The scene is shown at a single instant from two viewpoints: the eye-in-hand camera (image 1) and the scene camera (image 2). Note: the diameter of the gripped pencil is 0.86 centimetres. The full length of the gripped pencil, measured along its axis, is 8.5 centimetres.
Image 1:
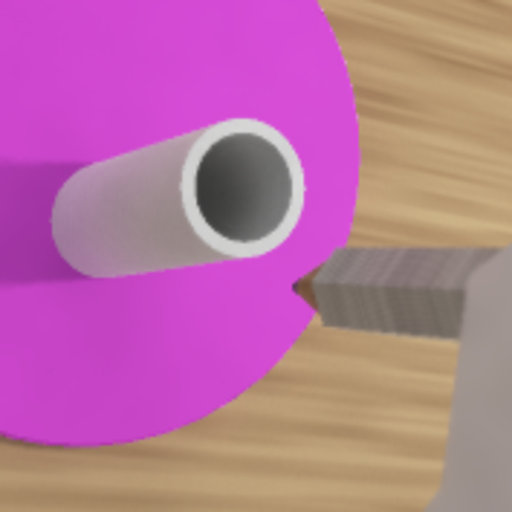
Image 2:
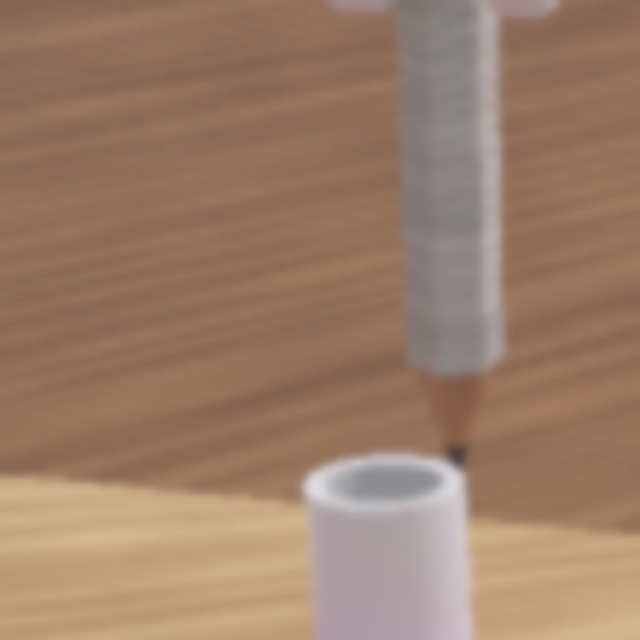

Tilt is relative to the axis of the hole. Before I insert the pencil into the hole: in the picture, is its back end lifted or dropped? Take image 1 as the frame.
Dropped
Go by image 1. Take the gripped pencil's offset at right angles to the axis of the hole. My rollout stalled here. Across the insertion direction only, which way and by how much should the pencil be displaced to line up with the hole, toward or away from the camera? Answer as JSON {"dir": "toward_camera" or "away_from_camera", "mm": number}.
{"dir": "toward_camera", "mm": 2.1}
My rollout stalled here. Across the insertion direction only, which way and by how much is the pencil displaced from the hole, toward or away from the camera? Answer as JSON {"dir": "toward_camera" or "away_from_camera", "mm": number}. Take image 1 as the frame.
{"dir": "away_from_camera", "mm": 2.1}
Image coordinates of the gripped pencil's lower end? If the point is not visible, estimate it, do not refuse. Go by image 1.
[295, 286]
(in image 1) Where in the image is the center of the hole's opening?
[244, 186]
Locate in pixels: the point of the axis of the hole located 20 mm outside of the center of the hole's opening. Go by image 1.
[341, 163]
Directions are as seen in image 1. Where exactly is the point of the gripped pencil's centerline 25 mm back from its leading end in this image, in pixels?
[433, 294]
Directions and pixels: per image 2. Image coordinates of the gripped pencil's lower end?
[457, 468]
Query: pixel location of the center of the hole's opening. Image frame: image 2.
[384, 482]
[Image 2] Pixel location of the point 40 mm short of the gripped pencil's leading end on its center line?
[447, 36]
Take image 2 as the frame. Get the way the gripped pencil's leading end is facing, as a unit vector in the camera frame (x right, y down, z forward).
[-0.04, 0.90, 0.44]
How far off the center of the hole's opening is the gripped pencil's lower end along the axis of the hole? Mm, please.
4.2 mm
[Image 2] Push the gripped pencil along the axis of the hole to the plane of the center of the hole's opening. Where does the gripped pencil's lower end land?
[459, 511]
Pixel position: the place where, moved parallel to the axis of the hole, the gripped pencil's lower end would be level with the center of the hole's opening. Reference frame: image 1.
[275, 288]
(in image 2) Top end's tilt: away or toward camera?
toward
